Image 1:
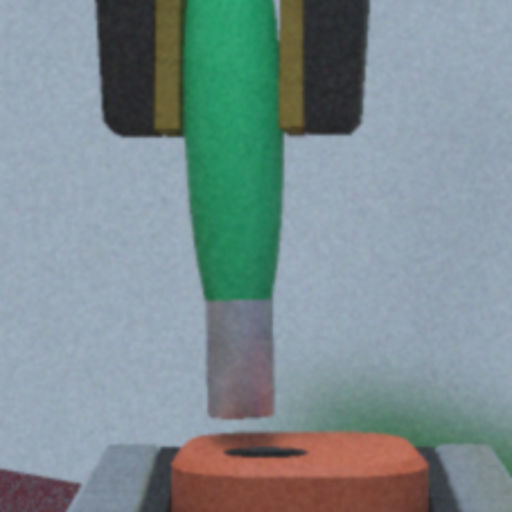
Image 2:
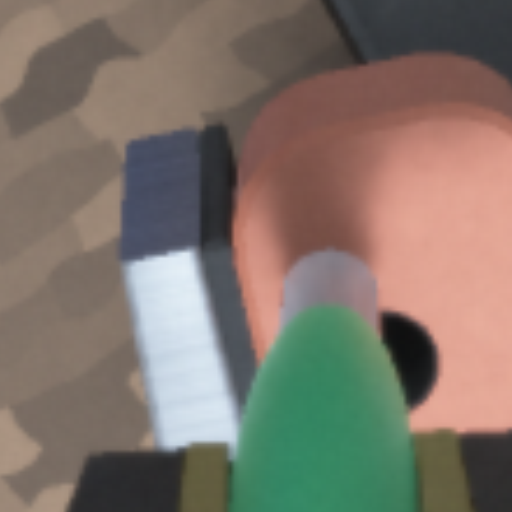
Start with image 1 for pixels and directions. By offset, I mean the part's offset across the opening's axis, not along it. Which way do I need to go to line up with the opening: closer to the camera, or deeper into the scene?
Closer to the camera.

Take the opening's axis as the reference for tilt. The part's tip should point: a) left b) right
a

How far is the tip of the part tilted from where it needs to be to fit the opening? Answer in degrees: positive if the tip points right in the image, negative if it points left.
+2°

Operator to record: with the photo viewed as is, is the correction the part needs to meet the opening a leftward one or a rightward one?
Rightward

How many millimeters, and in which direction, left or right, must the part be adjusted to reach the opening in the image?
2.2 mm, right

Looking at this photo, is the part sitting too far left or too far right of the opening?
It's sitting too far left.
